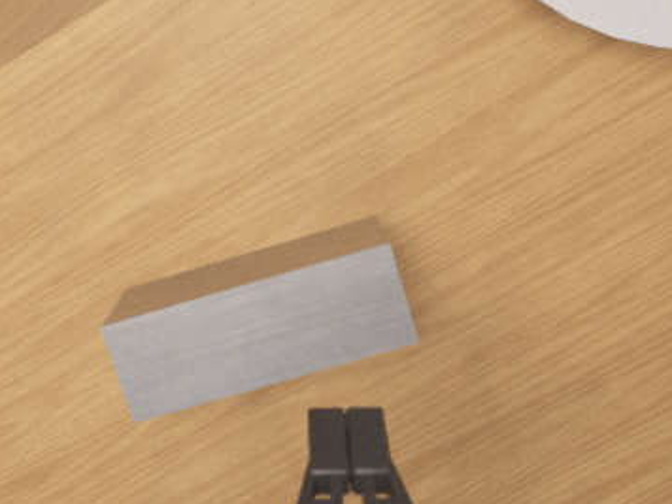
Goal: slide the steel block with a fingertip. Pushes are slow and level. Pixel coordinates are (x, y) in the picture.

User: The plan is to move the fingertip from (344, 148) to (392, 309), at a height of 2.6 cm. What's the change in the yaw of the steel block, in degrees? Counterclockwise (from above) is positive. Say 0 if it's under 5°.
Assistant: -27

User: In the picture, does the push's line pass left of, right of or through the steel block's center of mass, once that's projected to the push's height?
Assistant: Right of it

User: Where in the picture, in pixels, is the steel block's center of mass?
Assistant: (262, 313)
